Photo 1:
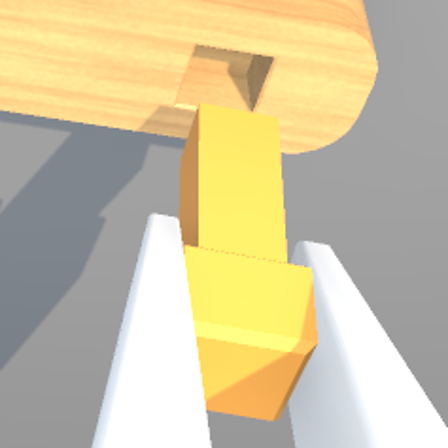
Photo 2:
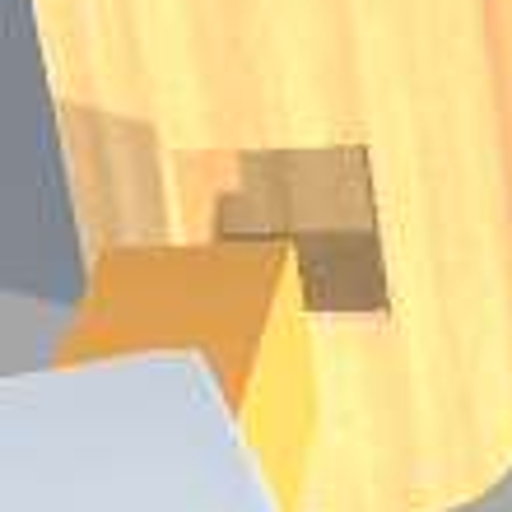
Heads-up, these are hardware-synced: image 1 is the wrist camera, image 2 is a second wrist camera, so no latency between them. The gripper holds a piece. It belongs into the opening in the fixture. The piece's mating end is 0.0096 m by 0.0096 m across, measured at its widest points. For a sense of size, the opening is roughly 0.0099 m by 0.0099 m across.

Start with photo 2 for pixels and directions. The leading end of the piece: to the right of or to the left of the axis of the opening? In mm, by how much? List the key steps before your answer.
Tip at (213, 322), opening at (276, 236)
Gap along the axis ≈ 7.1 mm
Pushed straight in, it lands at (236, 246)
Its miss has a component of 35.0 px left
Scale that way ≈ 19.51 px/mm
Offset = 35.0 / 19.51 = 1.8 mm
Answer: Left, 1.8 mm
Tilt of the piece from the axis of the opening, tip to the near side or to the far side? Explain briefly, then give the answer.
Tip at (213, 322)
10 mm back along its center line: (176, 428)
If it were straight, that would be at (176, 439)
The difference has a component of 10.1 px to the near side
At about 16.68 px/mm, that's 10.1 / 16.68 = 0.6 mm
Its tail end leans asin(0.6 / 10) = 3° that way, so its tip points to the far side
Answer: Far side
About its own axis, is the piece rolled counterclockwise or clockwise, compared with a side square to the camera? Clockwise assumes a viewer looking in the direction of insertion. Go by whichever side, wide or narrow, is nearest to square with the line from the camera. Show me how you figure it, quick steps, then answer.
Across its tip, its midline runs from (132, 325) to (295, 319)
Square to the camera, that would run from (133, 294) to (292, 349)
So it's rolled about 25° counterclockwise
Answer: Counterclockwise
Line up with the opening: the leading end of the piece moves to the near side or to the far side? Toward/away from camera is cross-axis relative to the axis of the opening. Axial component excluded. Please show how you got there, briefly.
Photo 2: tip at (213, 322), opening at (276, 236)
Photo 1: tip at (228, 134), opening at (224, 82)
Let g be the gap along the axis, d the offset away from photo 2's camera, and s the offset to the right in photo 2
s ≈ -1.8 mm
In photo 2 it looks 5.0 mm out along the axis: 0.56 g + 0.83 d + 0.01 s = 5.0
In photo 1 it looks -0.2 mm across the axis (right is positive): 0.74 d + 0.67 s = -0.2
Solving: g = 6.9 mm, d = 1.4 mm
Answer: Near side
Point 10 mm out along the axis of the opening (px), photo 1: (230, 138)
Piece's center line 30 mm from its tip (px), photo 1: (231, 331)
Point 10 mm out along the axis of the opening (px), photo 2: (244, 345)
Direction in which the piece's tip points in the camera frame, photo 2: [0.28, -0.45, 0.85]
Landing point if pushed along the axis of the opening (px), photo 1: (224, 95)
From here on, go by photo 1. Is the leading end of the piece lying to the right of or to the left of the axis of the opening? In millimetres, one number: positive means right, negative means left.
-0.2
